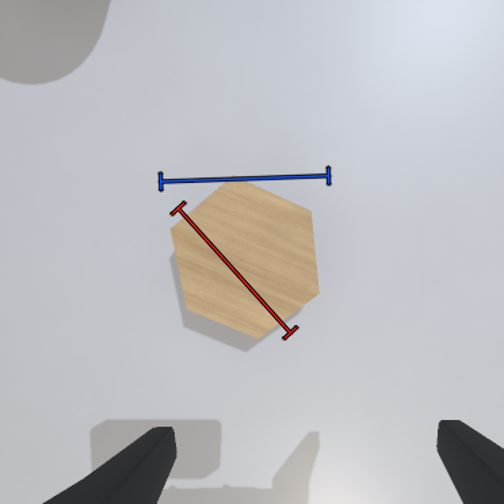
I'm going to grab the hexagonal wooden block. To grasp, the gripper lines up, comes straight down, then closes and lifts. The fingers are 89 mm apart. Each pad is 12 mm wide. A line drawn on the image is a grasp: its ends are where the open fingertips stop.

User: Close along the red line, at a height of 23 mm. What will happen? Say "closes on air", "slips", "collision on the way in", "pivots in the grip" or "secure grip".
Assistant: secure grip
